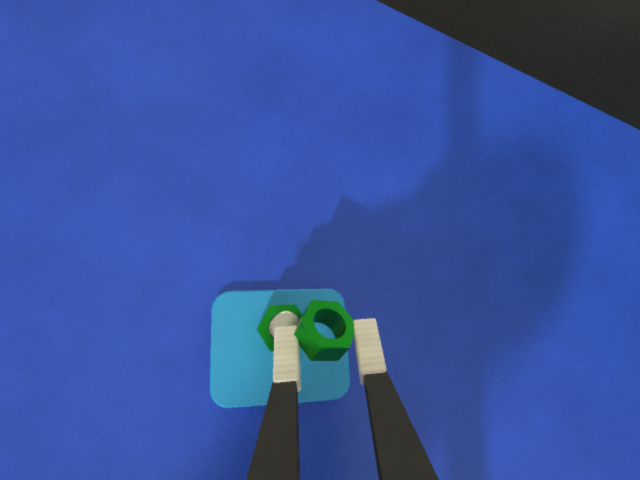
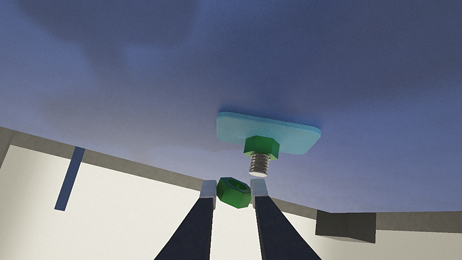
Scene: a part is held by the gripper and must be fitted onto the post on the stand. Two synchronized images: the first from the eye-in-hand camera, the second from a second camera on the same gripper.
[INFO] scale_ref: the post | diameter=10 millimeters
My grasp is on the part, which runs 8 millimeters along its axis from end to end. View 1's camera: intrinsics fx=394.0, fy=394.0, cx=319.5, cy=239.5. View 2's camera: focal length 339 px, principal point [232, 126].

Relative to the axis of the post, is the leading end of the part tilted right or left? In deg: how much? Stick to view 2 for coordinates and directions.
Right, 14°
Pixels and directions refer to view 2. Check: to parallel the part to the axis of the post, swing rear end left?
No
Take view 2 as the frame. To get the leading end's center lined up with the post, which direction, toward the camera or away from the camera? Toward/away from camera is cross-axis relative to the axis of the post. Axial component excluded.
Away
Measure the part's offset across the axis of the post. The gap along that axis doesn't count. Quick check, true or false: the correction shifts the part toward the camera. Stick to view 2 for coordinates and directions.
False
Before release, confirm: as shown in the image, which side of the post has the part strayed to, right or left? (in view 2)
Left
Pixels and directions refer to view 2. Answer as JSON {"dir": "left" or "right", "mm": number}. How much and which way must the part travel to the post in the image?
{"dir": "right", "mm": 9.4}
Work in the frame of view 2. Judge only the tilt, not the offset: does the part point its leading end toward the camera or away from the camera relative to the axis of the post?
Toward
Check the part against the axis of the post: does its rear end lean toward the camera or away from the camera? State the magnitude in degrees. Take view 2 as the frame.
Away, 27°
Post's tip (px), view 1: [286, 326]
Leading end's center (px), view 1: [319, 337]
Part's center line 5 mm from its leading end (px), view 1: [325, 329]
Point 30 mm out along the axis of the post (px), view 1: [298, 319]
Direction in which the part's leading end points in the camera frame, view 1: [-0.36, 0.66, 0.66]
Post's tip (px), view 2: [257, 174]
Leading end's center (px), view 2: [237, 184]
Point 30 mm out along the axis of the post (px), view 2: [248, 234]
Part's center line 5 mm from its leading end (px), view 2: [233, 193]
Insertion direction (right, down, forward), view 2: [0.17, -0.93, 0.33]
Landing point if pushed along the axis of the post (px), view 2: [240, 169]
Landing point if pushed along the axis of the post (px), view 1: [315, 337]
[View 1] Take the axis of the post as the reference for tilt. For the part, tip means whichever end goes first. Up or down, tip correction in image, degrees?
Up 28°
